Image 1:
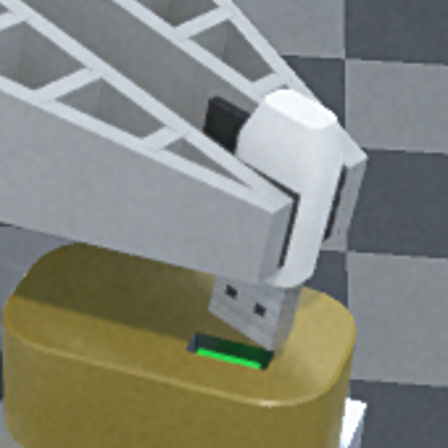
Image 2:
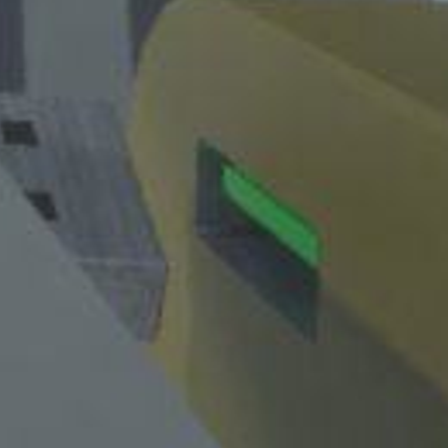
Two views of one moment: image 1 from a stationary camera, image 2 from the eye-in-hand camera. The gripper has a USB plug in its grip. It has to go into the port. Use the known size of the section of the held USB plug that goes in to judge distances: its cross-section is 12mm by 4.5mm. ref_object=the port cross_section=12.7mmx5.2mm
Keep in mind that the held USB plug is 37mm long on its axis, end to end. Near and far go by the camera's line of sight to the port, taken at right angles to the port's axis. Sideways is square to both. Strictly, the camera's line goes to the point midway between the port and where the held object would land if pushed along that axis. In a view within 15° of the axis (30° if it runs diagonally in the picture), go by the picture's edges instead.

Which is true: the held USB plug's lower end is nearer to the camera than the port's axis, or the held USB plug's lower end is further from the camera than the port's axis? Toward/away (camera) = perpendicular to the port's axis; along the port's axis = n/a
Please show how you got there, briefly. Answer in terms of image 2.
Image 2: tip at (133, 213), port at (251, 231)
Image 1: tip at (247, 325), port at (230, 351)
Let g be the gap along the axis, d the offset away from image 2's camera, and s the offset downward in image 2
s ≈ -0.7 mm
In image 2 it looks 5.6 mm out along the axis: 0.9 g + 0.43 d = 5.6
In image 1 it looks 2.2 mm across the axis (right is positive): 1.0 d - 0.09 s = 2.2
Solving: g = 5.2 mm, d = 2.1 mm
Answer: further

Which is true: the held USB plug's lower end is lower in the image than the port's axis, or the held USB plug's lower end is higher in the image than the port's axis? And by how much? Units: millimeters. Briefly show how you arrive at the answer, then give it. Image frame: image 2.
Tip at (133, 213), port at (251, 231)
Gap along the axis ≈ 5.2 mm
Pushed straight in, it lands at (231, 215)
Its miss has a component of 16.3 px toward the top of the picture
Scale that way ≈ 22.36 px/mm
Offset = 16.3 / 22.36 = 0.7 mm
Answer: higher, 0.7 mm

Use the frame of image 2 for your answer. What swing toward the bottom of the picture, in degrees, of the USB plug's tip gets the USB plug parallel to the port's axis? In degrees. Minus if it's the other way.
-2

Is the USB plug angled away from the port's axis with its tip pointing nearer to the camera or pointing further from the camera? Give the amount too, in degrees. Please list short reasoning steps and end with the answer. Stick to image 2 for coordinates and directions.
If it were straight, the USB plug would be seen about 68° from end-on
It's seen about 75° from end-on
Its rear end leans 75 - 68 = 7° further from the camera, so its tip points nearer to the camera
Answer: nearer, 7°

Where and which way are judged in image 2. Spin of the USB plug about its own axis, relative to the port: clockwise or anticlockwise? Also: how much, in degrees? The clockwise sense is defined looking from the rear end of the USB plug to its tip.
clockwise, 21°

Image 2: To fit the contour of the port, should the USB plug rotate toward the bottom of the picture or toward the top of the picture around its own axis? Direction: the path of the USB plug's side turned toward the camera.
up

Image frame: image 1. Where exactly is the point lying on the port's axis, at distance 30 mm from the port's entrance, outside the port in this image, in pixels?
(245, 176)

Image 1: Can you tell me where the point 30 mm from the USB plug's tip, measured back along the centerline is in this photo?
(289, 152)

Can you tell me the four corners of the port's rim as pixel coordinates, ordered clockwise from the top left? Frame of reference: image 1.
(195, 331), (276, 351), (266, 371), (184, 350)

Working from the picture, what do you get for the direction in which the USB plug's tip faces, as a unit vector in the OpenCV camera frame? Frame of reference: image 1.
[-0.12, 0.74, 0.67]

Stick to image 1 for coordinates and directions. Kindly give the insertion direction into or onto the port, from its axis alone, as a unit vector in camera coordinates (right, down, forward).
[-0.01, 0.77, 0.64]

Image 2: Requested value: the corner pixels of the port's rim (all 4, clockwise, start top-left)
(197, 134), (318, 227), (317, 348), (195, 234)

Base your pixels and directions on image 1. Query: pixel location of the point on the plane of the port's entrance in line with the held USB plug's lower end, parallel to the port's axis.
(245, 354)

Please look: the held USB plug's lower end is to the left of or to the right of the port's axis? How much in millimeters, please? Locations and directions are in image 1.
right, 2.2 mm

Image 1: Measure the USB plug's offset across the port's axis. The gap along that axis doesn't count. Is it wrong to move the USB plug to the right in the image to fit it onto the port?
Yes
